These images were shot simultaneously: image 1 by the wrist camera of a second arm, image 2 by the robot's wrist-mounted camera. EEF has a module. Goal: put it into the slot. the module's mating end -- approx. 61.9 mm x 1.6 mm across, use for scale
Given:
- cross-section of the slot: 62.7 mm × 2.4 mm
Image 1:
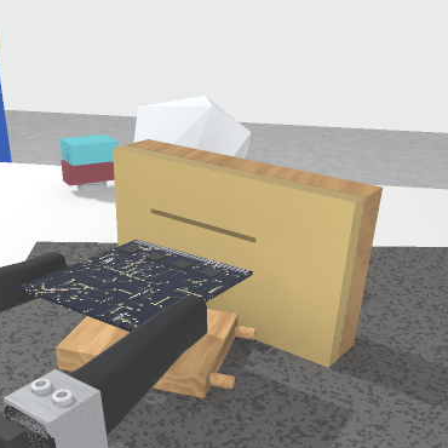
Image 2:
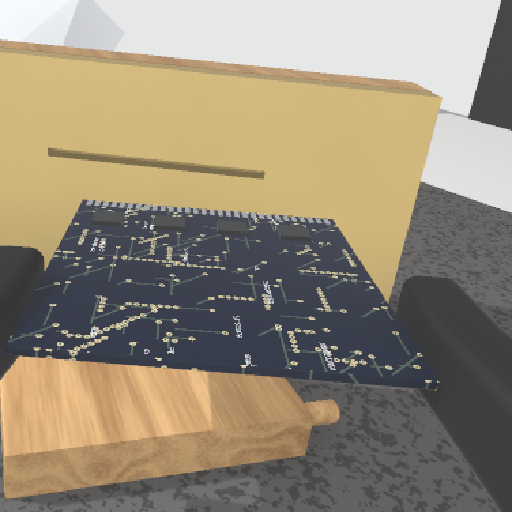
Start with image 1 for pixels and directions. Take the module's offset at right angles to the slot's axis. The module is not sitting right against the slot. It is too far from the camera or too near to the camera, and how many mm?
Too near to the camera, by 11.3 mm.
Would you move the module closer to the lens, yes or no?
No
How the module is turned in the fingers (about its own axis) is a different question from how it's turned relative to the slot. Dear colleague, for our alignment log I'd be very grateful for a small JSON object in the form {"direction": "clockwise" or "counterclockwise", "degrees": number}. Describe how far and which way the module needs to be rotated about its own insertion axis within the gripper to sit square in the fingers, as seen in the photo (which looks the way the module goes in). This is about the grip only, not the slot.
{"direction": "counterclockwise", "degrees": 2}
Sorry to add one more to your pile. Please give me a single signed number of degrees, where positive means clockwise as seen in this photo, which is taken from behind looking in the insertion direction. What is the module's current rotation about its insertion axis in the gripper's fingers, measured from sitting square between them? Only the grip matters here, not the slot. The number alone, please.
2
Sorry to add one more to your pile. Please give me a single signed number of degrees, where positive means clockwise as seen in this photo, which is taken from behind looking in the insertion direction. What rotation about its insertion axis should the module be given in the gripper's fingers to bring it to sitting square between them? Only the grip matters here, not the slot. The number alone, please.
-2
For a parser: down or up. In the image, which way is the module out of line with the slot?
down
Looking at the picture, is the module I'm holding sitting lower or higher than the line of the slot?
lower
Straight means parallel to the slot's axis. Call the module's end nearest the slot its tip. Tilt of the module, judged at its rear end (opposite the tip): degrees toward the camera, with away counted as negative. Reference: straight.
2°
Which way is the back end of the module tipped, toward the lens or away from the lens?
Toward the lens
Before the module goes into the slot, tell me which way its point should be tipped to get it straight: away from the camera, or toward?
Toward
